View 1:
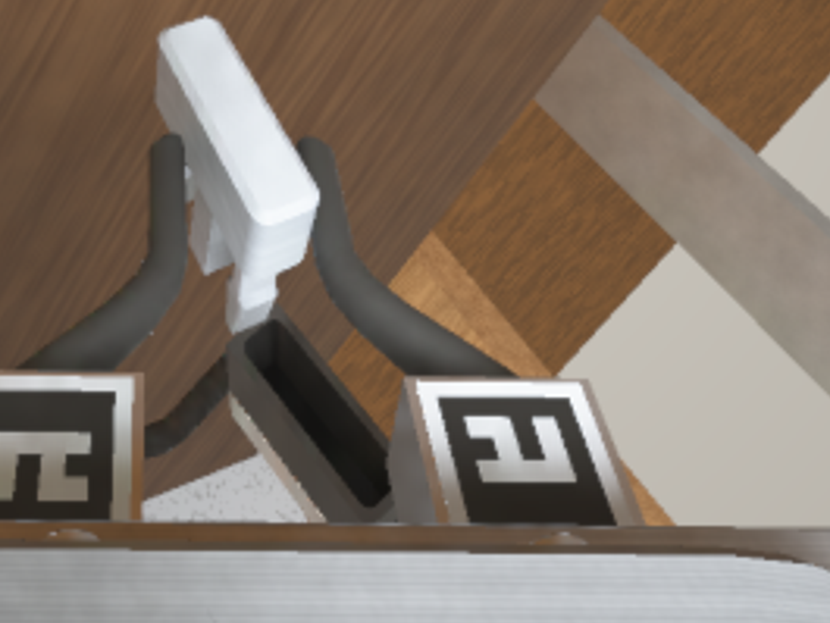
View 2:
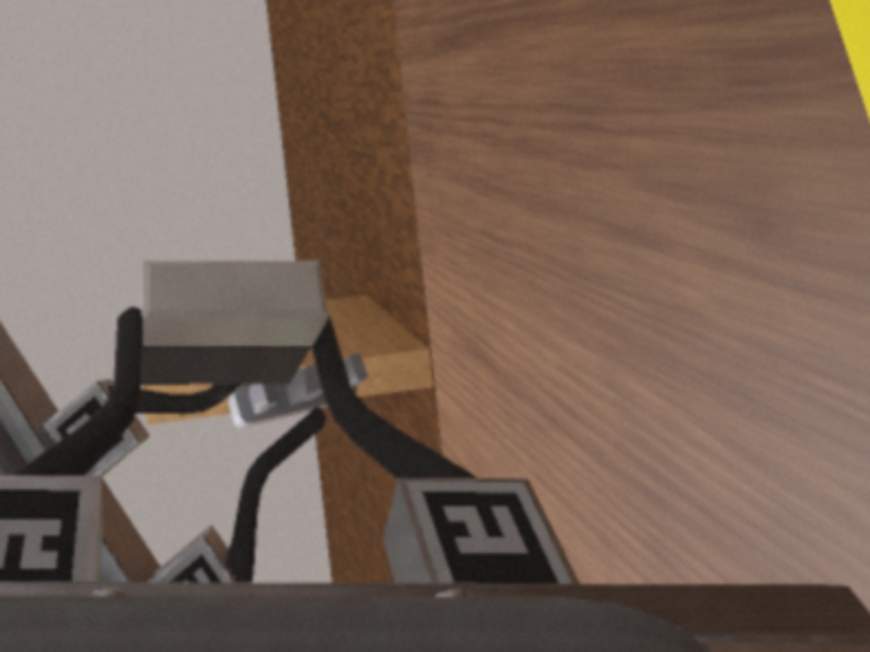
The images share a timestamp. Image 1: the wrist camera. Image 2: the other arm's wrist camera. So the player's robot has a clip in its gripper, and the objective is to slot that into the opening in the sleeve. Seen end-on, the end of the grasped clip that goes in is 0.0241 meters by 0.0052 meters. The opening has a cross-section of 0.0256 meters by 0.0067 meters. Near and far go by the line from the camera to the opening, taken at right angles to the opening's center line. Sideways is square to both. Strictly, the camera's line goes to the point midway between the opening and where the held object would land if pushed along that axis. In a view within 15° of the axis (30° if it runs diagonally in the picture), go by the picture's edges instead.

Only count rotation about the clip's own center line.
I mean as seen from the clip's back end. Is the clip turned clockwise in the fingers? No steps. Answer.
no
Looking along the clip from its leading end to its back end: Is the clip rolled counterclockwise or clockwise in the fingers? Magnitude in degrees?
clockwise, 24 deg
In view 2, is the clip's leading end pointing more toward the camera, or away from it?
toward
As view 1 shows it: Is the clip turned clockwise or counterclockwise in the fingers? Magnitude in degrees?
counterclockwise, 24 deg
